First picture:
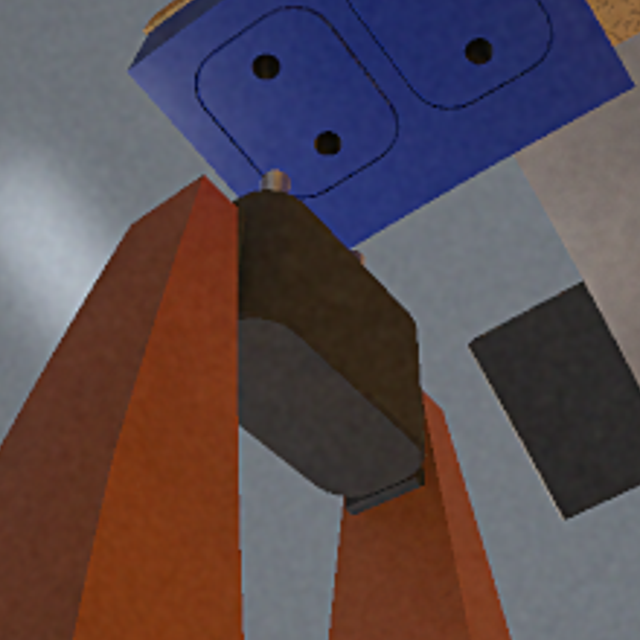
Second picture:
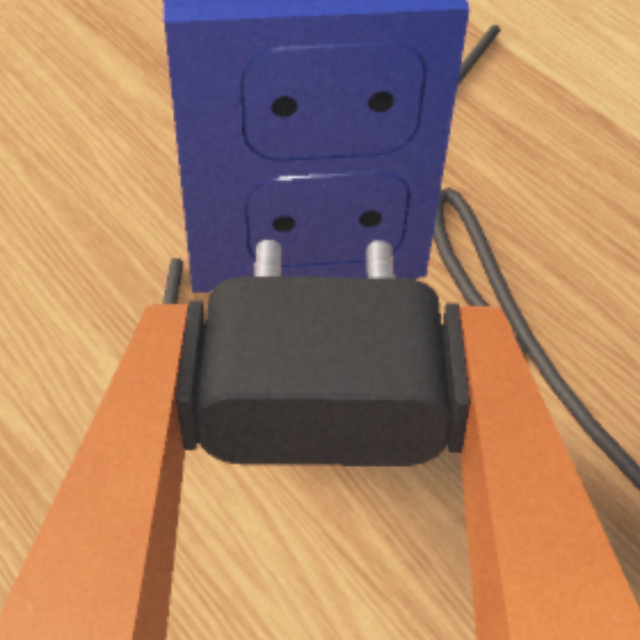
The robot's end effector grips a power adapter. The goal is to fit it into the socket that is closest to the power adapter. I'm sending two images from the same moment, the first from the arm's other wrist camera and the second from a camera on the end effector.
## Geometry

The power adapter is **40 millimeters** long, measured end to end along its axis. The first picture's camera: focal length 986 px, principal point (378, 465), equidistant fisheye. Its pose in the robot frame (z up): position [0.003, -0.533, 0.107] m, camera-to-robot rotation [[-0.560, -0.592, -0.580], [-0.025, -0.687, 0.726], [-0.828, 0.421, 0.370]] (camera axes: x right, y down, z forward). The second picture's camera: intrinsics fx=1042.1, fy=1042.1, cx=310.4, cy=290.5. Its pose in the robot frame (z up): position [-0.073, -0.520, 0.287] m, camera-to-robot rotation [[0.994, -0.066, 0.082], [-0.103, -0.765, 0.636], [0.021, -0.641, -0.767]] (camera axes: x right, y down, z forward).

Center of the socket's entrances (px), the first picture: (297, 106)
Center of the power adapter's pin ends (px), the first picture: (315, 220)
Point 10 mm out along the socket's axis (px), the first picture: (295, 127)
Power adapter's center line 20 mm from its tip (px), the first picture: (311, 308)
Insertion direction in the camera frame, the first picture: [-0.02, -0.69, 0.73]
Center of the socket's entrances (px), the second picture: (333, 104)
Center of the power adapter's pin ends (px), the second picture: (324, 247)
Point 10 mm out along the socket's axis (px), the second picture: (339, 138)
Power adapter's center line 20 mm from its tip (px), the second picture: (323, 333)
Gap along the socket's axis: 0.0363 m
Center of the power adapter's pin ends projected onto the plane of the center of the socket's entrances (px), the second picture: (303, 110)
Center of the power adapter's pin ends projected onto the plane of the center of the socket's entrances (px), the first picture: (320, 125)
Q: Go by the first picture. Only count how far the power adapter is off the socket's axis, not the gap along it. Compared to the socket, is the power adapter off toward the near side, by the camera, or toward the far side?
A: Toward the far side, 3.7 mm.
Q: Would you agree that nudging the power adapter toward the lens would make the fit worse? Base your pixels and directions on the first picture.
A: No
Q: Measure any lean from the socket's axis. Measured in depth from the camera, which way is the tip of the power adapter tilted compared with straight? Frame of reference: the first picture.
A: Toward the camera
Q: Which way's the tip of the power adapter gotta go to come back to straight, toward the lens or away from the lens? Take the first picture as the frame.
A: Away
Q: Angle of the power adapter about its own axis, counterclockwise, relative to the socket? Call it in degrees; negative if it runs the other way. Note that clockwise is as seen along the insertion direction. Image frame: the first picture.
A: 1.2
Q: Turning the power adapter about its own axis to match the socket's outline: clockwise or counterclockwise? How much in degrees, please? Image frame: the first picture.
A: 1.2° clockwise
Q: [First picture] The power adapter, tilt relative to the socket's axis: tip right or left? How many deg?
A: 0.6° left
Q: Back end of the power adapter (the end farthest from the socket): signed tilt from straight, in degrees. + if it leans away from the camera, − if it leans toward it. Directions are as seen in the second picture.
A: -6.0°
